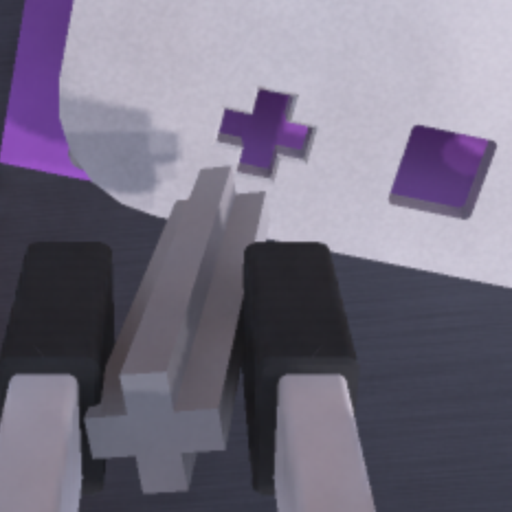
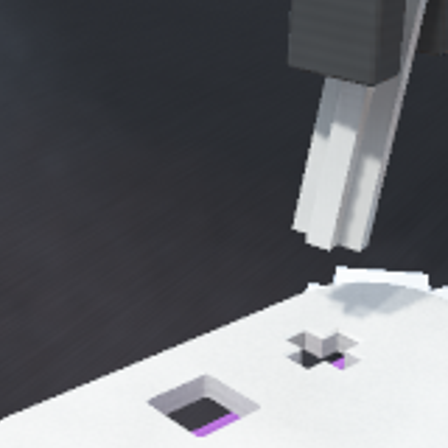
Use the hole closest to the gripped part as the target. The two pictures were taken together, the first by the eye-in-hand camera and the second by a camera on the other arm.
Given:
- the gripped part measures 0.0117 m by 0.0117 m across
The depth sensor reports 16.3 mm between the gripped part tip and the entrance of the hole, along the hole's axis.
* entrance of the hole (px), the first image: [264, 135]
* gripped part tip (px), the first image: [222, 210]
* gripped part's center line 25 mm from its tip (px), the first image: [199, 288]
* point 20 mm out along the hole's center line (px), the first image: [275, 194]
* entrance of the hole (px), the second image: [323, 347]
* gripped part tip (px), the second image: [330, 236]
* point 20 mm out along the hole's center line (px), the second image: [332, 235]
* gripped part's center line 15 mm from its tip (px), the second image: [350, 149]
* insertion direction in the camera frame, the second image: [-0.07, 0.91, 0.41]
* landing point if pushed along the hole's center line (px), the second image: [322, 325]
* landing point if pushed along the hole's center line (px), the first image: [218, 161]

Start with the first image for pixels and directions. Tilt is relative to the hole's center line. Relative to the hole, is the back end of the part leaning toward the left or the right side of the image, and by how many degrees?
Toward the left side, 7 degrees

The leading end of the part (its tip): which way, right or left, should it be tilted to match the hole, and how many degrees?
Left, 7°

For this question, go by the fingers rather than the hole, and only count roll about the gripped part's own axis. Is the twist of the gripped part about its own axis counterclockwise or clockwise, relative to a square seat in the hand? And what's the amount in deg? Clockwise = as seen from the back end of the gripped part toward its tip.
counterclockwise, 9°

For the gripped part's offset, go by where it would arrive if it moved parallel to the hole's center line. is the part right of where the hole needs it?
no

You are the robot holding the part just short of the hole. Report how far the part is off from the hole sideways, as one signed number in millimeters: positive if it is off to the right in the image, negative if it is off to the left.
-6.8 mm

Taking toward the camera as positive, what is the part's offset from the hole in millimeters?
-2.9 mm

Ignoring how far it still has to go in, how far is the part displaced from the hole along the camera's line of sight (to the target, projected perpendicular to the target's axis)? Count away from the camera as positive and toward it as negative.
+2.9 mm

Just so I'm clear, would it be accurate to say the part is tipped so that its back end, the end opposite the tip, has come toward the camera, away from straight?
Yes

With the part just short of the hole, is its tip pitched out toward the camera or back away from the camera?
Back away from the camera

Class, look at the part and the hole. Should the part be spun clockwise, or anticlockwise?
clockwise

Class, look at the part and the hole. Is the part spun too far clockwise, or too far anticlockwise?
anticlockwise
